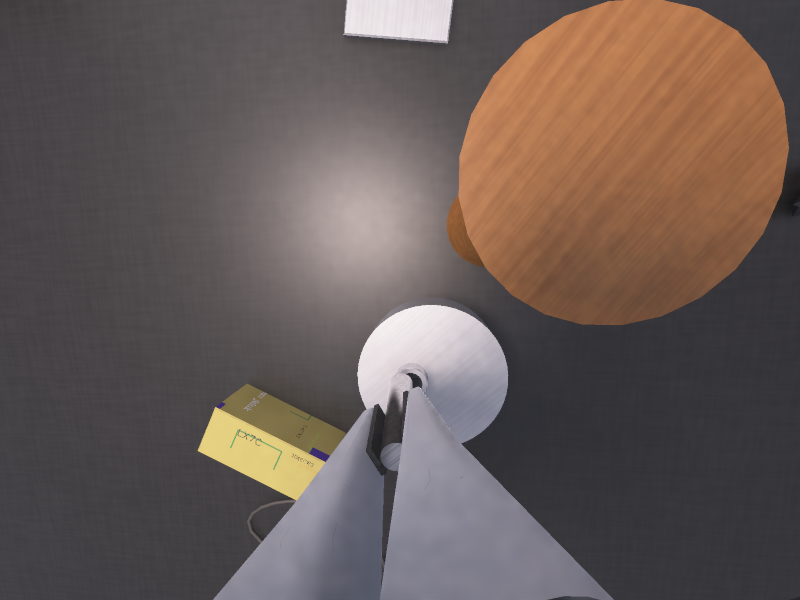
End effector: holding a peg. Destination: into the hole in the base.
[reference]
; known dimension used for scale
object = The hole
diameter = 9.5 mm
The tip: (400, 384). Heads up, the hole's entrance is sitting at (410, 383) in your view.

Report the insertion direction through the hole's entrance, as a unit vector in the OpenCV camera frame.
[0.09, -0.15, 0.98]
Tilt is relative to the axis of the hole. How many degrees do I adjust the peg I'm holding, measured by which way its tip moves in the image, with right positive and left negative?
4°
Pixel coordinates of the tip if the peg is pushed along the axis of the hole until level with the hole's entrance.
(402, 377)
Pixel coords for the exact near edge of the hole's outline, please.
(412, 373)
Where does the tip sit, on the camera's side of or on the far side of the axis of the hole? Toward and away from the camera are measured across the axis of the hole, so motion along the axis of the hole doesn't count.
camera's side
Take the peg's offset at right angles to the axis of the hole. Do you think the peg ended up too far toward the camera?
Yes
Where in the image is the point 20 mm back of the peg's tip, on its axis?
(399, 413)
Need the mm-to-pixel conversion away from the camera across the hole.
2.3
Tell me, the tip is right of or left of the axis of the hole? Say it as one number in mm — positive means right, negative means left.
-3.9
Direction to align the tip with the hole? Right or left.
right
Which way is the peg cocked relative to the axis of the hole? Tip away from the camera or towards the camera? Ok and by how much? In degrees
5° towards
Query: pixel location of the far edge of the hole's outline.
(408, 394)
